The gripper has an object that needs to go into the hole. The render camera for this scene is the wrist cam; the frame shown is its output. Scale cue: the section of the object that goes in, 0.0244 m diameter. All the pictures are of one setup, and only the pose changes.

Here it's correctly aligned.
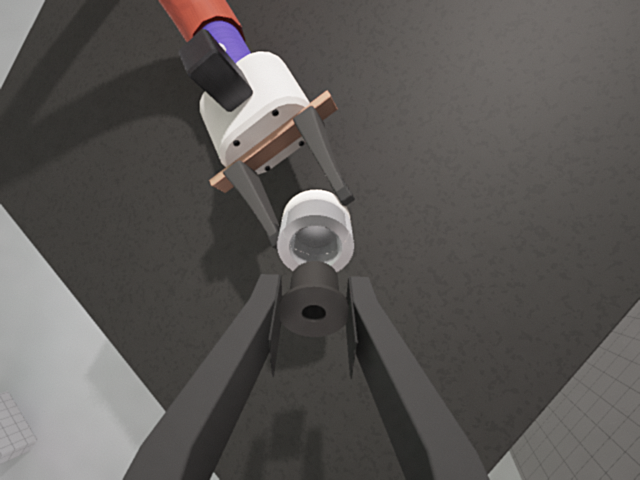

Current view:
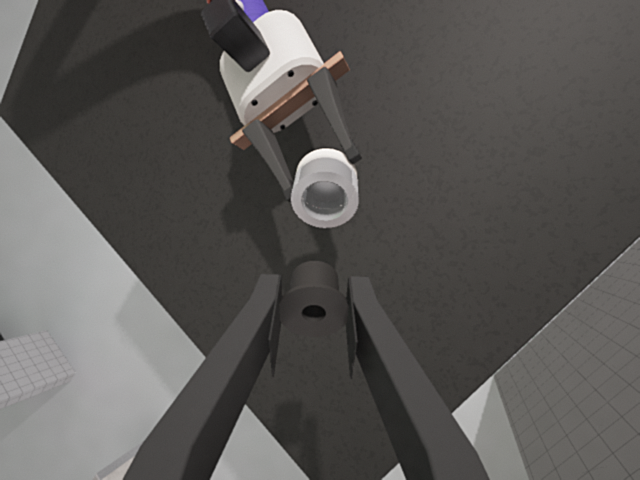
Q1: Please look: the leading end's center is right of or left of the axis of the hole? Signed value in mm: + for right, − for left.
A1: -2.0

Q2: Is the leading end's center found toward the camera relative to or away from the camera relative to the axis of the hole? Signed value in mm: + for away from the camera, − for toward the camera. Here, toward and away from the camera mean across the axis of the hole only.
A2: 3.4
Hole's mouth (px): (324, 201)

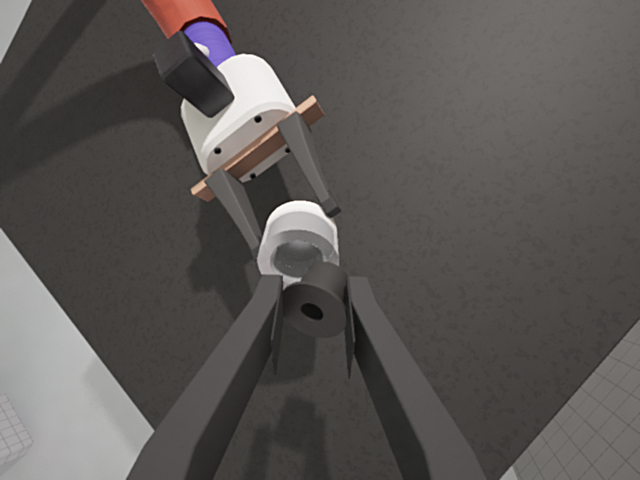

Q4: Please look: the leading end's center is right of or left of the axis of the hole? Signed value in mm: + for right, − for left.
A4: 16.1

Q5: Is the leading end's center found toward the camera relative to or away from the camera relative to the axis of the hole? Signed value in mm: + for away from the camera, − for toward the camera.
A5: -1.3
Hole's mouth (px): (298, 263)

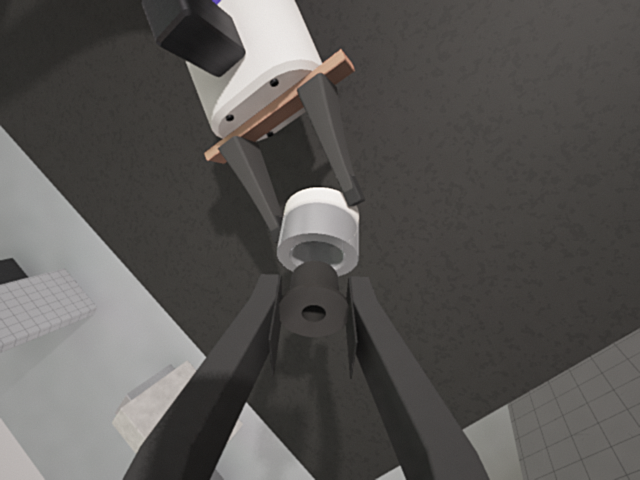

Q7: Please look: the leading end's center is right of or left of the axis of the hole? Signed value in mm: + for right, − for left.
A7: -0.3

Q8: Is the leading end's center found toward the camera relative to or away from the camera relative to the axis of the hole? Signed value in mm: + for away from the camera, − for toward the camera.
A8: -2.8
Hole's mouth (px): (317, 257)

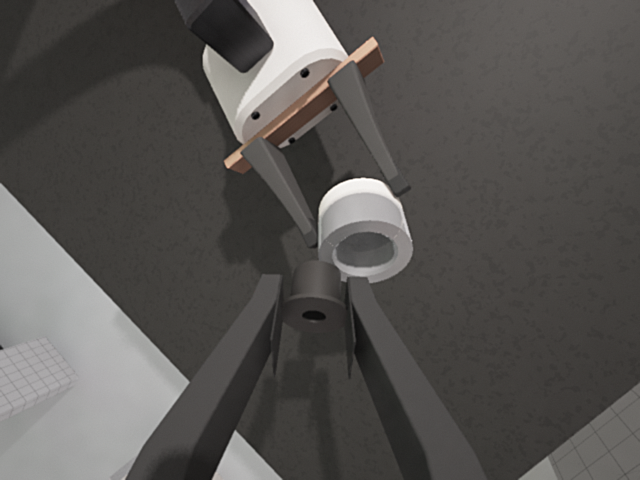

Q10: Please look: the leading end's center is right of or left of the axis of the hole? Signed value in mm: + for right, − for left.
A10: -24.2

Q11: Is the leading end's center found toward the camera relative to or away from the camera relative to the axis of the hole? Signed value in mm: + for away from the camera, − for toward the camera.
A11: 12.2
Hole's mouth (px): (365, 255)

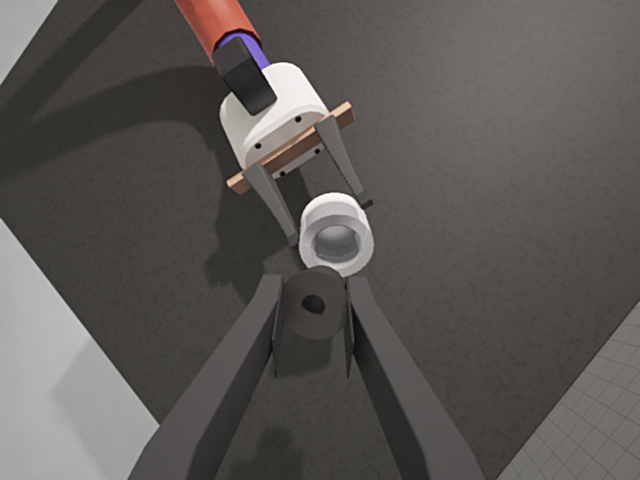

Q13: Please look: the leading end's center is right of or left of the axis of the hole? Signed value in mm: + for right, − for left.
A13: -10.0

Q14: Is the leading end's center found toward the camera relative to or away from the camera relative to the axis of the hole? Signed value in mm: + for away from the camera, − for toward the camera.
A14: 2.8
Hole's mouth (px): (336, 247)

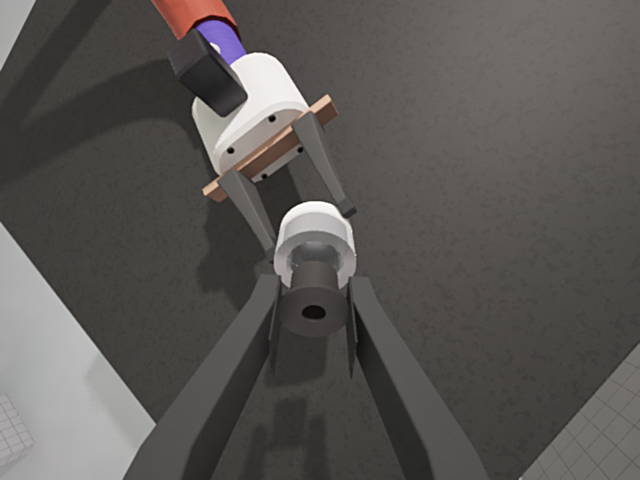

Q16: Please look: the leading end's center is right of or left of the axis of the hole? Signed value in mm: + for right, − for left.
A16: 0.0

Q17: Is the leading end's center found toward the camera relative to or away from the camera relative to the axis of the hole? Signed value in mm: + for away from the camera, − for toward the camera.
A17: 0.0
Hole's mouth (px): (315, 265)

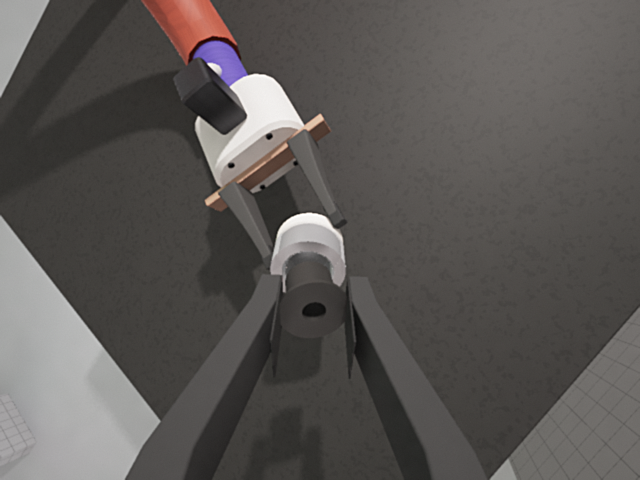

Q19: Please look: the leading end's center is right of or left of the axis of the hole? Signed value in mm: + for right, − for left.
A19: 0.6

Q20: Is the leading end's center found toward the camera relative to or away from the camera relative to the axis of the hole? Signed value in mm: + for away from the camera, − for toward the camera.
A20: -12.9
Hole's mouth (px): (308, 272)
